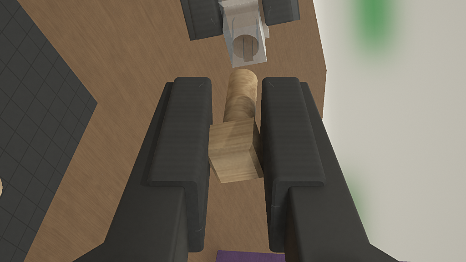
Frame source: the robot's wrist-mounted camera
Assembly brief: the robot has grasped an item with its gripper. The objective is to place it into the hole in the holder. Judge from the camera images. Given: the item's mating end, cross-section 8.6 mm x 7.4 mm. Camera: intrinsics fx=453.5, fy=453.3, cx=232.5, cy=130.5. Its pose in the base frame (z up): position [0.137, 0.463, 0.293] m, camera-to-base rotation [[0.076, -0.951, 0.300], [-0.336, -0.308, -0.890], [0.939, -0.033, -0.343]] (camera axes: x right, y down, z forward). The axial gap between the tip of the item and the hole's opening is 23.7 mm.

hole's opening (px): [245, 46]
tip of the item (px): [243, 80]
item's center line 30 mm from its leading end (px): [234, 165]
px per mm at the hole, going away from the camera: 2.9
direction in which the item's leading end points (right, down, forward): [0.08, -0.68, 0.73]
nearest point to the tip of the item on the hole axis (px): [246, 94]
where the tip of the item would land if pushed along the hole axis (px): [242, 33]
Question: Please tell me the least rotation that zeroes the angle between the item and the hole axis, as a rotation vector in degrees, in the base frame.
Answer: [2, 4, 0]
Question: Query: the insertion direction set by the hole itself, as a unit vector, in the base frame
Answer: [0.86, -0.46, -0.23]
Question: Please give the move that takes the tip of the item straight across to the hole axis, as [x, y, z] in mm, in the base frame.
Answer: [-2.2, -4.0, -0.2]
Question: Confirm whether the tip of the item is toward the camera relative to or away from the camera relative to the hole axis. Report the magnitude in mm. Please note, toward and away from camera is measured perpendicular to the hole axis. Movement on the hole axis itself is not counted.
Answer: toward, 4.5 mm
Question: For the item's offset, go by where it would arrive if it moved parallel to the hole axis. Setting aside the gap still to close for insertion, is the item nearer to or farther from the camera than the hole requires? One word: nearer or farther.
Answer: nearer
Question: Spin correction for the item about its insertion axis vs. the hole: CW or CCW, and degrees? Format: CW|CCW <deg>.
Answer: CW 4.1
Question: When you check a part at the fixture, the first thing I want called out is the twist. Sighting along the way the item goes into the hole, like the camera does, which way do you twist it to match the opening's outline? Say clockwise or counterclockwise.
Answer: clockwise
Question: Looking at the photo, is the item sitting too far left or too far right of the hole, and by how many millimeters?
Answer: Too far left, 0.8 mm
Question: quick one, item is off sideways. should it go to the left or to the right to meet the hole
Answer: to the right
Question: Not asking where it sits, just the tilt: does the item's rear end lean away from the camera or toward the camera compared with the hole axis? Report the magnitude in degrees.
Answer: away, 0.8 degrees
